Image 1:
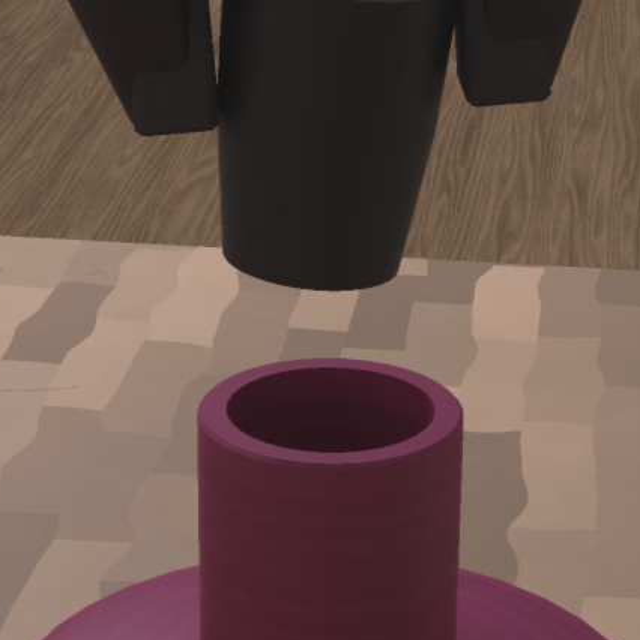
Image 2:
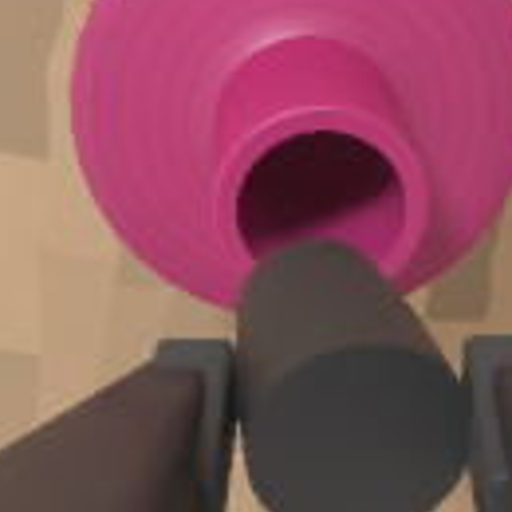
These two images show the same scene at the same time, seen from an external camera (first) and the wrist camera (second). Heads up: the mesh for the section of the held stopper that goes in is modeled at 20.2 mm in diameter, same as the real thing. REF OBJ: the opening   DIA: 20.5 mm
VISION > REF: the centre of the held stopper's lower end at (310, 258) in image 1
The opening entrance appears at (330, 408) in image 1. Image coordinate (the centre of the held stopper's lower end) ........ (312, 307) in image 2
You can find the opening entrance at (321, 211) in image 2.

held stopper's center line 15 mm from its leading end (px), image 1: (327, 105)
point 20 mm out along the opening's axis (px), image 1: (332, 216)
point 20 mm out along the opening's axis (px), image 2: (334, 288)
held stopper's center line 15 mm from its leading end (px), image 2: (336, 376)
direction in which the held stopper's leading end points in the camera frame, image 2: [-0.16, -0.49, 0.86]
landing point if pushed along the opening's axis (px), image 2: (303, 240)
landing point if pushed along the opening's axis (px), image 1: (309, 424)
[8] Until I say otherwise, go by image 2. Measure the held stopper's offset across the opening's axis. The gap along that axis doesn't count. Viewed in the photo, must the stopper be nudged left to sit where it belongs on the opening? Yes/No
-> No
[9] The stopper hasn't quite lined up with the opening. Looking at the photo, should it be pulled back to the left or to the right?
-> It should be pulled back to the right.
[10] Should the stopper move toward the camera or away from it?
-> toward
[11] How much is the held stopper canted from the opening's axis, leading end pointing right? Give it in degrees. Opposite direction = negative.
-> -5.6
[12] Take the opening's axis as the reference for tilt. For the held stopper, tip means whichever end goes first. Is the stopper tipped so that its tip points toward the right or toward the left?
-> Its tip points toward the left.
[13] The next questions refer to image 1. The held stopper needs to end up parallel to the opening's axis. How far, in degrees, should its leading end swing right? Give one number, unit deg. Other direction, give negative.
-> 5.5
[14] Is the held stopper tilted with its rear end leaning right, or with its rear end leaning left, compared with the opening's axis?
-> right
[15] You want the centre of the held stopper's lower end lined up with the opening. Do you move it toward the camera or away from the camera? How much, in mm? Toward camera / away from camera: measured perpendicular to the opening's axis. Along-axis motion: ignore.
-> 3.8 mm away
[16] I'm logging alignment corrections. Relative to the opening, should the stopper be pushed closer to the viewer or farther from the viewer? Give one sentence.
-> It should be pushed farther from the viewer.
